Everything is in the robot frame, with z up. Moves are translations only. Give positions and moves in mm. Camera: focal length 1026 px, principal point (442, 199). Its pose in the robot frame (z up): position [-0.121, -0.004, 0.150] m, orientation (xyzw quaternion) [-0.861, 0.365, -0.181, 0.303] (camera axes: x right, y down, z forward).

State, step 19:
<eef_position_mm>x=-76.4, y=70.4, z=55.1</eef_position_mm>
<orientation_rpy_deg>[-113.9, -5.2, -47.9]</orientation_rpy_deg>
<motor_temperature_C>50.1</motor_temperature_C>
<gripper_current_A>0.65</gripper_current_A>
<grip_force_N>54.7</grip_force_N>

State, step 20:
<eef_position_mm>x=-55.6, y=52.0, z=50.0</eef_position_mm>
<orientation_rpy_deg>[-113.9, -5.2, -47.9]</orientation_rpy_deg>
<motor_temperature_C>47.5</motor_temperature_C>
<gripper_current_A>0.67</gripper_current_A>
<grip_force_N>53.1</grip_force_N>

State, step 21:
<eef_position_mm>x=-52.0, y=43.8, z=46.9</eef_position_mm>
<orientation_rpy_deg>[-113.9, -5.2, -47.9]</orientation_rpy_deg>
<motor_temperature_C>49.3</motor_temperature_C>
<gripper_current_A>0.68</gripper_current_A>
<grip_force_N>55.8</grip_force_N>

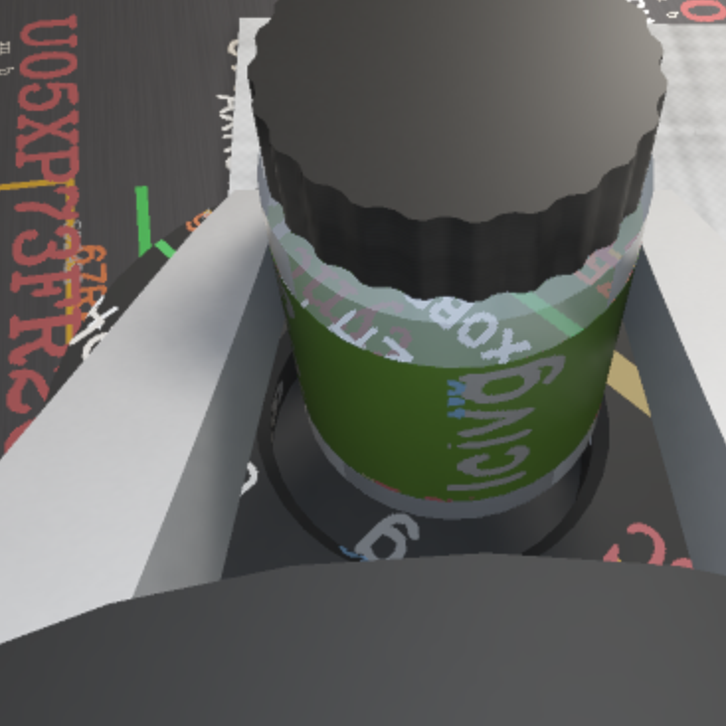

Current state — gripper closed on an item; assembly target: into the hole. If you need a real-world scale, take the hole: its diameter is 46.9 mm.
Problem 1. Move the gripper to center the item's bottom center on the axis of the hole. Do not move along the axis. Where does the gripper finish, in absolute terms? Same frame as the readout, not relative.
x=-55.1, y=43.9, z=46.9
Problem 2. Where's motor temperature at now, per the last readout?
49.3 C
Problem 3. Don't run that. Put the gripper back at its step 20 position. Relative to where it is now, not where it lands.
x=-3.6, y=8.2, z=3.1
